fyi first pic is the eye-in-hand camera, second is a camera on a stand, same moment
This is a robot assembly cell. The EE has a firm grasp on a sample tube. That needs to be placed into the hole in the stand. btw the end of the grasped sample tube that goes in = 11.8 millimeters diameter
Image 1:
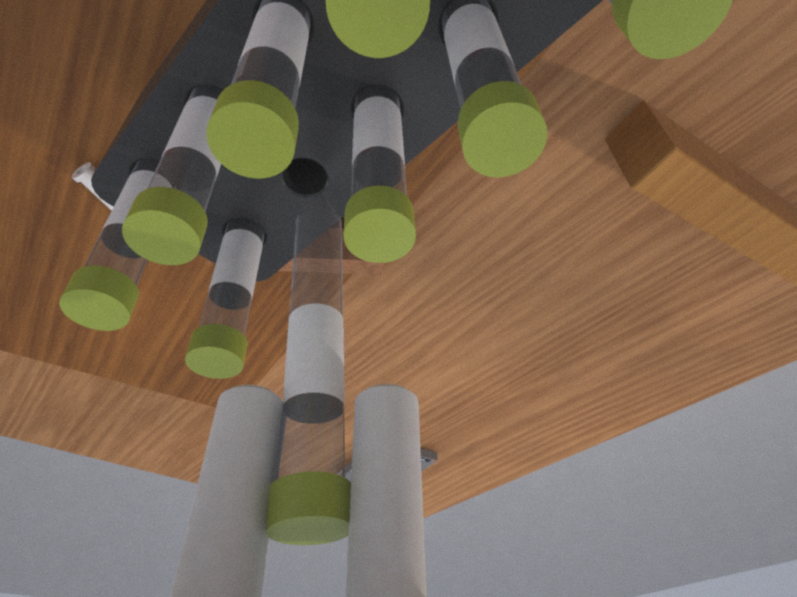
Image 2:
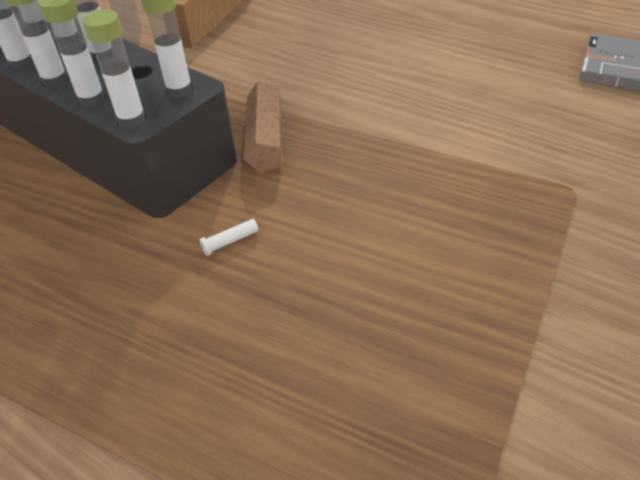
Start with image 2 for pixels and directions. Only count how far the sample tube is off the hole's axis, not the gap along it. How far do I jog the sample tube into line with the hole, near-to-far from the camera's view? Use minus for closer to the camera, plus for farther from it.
-4.8 mm
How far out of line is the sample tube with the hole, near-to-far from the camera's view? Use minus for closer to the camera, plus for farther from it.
+4.8 mm
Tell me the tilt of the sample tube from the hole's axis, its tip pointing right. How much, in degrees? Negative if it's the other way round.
0
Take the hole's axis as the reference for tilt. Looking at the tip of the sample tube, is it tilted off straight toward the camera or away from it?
Toward
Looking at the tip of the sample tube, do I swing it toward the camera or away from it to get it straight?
Away
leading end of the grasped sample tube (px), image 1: (319, 198)
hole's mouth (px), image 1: (304, 178)
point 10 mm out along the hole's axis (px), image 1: (301, 199)
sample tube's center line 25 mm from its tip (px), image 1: (317, 262)
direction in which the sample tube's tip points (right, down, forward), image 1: [-0.08, -0.75, 0.66]
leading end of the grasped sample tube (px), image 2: (135, 50)
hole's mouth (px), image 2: (139, 71)
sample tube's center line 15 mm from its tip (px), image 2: (127, 21)
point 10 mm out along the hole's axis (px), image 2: (134, 53)
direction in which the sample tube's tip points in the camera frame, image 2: [0.04, 0.72, 0.69]
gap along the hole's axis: 9.3 mm
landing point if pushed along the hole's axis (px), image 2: (140, 66)
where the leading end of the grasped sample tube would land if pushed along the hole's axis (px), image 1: (321, 178)
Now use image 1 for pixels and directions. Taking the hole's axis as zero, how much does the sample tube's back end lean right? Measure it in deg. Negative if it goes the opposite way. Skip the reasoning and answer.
2
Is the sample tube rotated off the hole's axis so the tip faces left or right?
left
